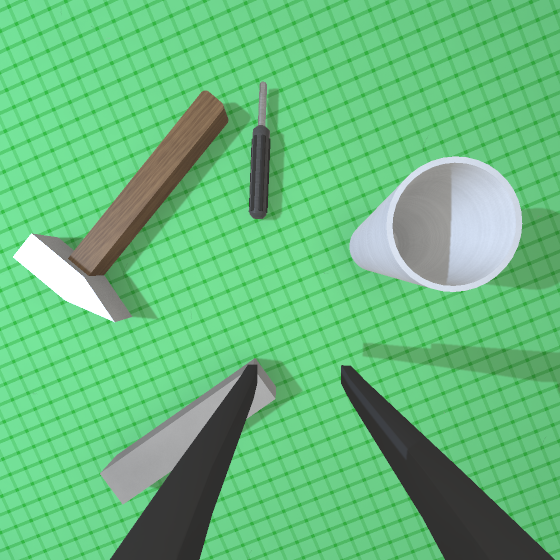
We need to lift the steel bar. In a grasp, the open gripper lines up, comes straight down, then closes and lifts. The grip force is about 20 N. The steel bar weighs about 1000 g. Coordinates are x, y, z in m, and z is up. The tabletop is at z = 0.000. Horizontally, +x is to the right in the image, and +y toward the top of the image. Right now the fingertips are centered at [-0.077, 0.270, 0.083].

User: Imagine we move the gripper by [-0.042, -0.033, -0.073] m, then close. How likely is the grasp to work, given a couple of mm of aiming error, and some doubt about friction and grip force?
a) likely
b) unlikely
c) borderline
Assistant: b

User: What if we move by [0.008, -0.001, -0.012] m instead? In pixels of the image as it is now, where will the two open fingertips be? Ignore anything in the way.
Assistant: [271, 367] and [349, 368]

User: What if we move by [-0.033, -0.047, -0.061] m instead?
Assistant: [226, 399] and [287, 400]
